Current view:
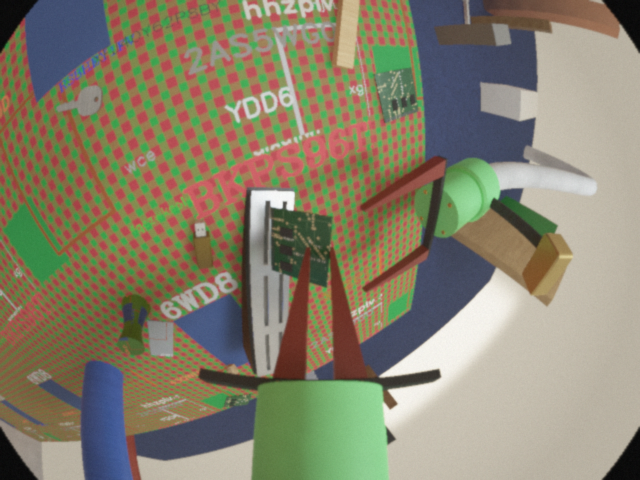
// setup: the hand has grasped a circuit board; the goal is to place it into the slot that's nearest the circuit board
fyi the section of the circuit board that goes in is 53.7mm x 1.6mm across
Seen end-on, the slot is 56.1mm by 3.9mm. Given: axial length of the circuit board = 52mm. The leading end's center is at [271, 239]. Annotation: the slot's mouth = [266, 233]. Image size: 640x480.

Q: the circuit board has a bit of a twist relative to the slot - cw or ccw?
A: ccw
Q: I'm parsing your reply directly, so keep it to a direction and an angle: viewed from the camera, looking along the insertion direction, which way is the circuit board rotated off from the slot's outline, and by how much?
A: counterclockwise 5°
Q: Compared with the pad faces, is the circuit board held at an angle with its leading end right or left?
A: left
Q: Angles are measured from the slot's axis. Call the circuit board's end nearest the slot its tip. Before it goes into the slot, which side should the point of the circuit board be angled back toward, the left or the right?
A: It should be angled back toward the right.
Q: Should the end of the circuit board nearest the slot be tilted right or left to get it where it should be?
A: right
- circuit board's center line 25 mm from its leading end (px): [297, 246]
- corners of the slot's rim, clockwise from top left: [265, 200], [270, 200], [268, 264], [264, 264]
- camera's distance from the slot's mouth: 19.7 cm
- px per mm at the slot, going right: 1.1
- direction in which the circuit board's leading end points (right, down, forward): [-0.88, -0.20, 0.42]
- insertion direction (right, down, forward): [-0.49, -0.26, 0.83]
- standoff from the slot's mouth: 12.7 mm
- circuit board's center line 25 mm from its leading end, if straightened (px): [281, 248]
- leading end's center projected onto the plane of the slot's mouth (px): [266, 235]
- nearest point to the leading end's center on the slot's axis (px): [271, 237]
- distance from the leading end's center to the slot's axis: 1.7 mm
